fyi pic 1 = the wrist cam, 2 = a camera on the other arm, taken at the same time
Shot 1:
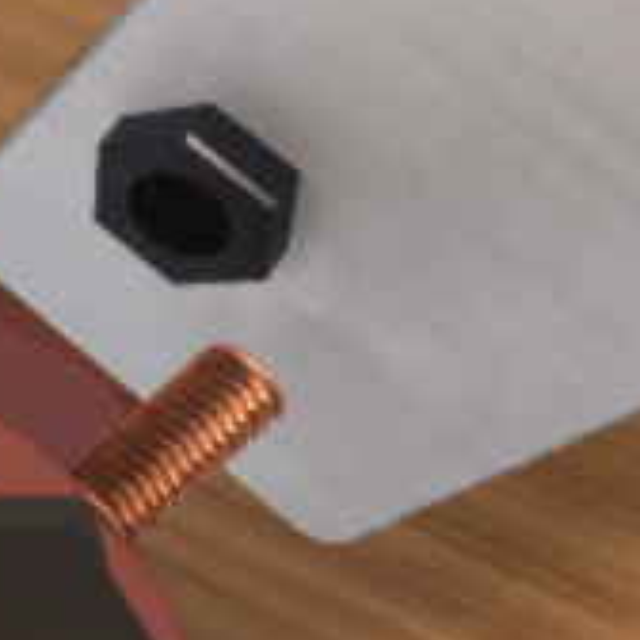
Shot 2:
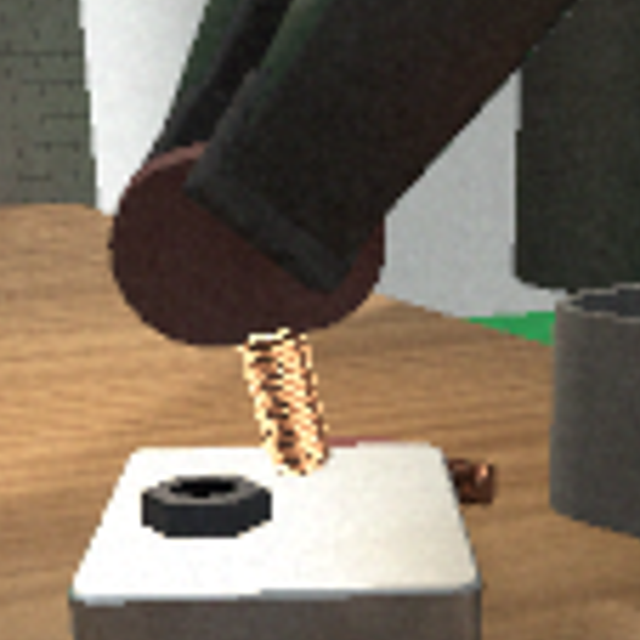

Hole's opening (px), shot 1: (178, 215)
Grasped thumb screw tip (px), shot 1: (245, 379)
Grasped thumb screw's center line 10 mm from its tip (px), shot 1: (160, 454)
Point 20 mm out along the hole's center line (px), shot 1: (61, 374)
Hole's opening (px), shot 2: (204, 488)
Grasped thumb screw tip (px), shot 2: (301, 461)
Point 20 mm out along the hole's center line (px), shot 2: (193, 332)
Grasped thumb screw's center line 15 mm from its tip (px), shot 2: (275, 352)
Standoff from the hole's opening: 4.6 mm
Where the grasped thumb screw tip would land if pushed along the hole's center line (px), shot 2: (302, 496)
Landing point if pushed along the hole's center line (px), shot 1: (268, 343)
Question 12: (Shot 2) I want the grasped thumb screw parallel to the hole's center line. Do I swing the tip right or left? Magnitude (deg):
Left, 10 deg
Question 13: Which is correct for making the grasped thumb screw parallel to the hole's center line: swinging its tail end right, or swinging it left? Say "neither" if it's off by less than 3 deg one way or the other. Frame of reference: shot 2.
Right
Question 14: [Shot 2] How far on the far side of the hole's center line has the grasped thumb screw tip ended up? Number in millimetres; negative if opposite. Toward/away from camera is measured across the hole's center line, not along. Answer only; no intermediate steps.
-5.8
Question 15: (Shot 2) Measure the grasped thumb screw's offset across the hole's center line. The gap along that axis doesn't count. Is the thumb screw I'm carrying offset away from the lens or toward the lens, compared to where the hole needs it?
It's offset toward the lens.
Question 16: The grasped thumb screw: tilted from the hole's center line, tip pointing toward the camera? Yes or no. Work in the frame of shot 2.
No
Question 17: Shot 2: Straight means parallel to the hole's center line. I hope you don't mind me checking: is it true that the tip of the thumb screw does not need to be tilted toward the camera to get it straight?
No
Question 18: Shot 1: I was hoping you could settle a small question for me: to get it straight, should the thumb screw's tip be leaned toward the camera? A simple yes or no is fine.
No
